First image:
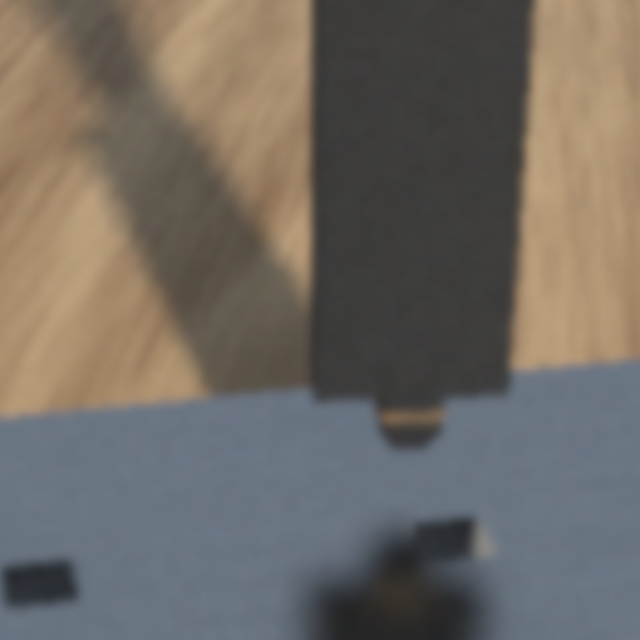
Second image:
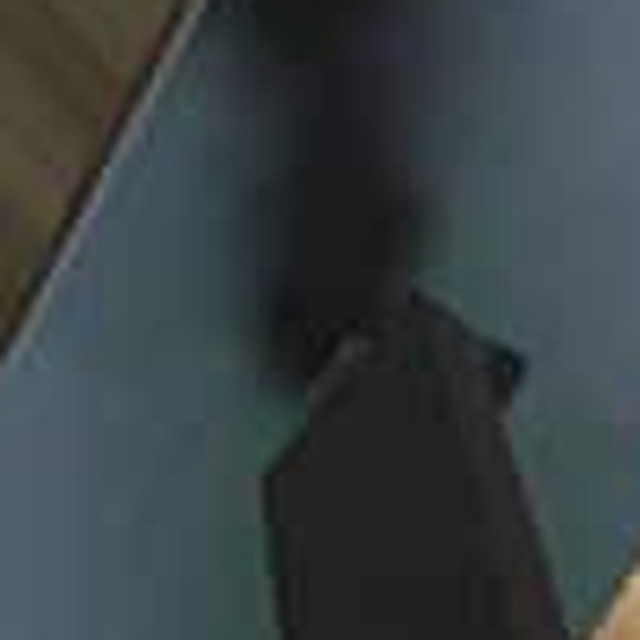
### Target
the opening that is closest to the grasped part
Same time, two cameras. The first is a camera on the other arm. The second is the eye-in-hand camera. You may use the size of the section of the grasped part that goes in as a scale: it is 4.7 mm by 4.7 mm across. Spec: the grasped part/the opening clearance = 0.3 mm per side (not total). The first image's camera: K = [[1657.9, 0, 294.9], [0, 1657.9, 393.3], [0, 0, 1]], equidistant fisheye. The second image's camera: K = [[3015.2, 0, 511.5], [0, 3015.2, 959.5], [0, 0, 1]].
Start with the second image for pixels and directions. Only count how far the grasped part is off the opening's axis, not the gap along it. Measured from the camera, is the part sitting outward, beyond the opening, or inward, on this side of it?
Inward
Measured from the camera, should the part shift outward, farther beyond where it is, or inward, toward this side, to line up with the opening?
Outward
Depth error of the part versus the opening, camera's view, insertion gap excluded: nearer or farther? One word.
nearer
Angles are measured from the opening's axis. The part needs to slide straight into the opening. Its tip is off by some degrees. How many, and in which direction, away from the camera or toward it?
2 degrees, toward the camera.
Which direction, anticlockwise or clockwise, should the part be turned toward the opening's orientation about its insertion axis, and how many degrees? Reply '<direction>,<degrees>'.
anticlockwise,9
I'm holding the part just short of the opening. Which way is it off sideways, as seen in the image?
Left.
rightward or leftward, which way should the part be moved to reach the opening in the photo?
rightward
